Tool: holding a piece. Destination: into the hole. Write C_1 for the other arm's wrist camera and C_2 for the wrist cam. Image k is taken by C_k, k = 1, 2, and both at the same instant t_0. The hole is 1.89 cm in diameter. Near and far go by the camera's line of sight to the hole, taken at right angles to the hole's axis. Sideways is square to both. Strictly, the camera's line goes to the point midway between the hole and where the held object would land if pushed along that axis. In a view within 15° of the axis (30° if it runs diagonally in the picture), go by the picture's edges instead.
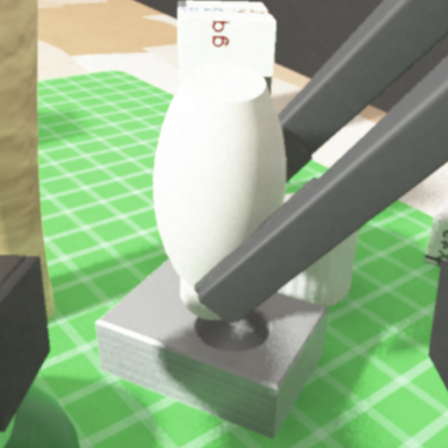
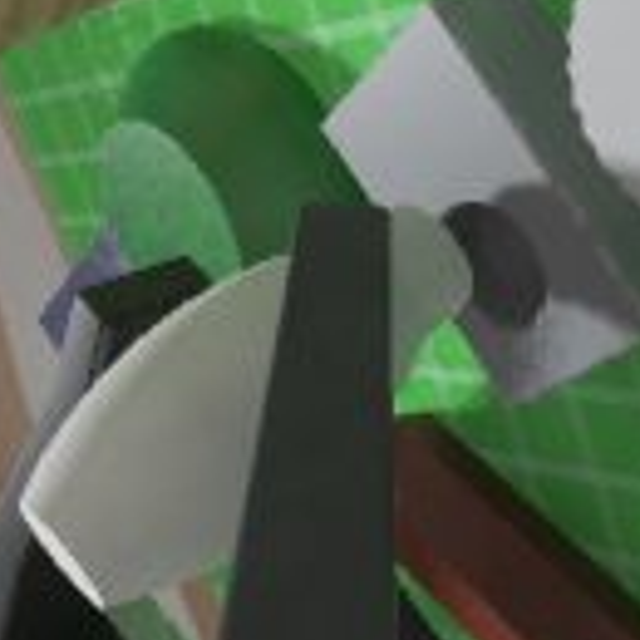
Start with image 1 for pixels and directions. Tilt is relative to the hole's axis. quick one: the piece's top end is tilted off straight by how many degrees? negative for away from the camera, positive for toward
+12°
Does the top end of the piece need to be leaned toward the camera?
No
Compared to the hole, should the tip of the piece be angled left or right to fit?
Right.
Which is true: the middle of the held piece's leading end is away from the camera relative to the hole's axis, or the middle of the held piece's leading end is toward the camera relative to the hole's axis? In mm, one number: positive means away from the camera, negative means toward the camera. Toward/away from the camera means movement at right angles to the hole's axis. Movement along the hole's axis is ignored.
2.8
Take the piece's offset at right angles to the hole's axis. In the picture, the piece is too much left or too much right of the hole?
Too much left
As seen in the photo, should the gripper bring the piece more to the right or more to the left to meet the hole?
It should bring it more to the right.
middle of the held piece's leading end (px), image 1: (213, 296)
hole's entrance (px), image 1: (233, 326)
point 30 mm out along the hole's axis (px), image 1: (237, 224)
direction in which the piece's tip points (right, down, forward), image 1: [-0.07, 0.72, 0.69]
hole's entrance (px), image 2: (490, 267)
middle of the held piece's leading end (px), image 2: (430, 252)
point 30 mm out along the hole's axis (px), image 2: (328, 368)
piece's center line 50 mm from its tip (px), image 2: (132, 497)
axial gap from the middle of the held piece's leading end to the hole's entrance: 7.2 mm
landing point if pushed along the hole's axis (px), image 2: (466, 230)
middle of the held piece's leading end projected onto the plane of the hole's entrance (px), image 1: (213, 318)
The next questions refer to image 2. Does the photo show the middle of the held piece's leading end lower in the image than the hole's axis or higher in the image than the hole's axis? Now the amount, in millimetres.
higher, 5.9 mm
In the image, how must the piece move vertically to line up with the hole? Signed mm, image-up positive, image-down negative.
-5.9 mm
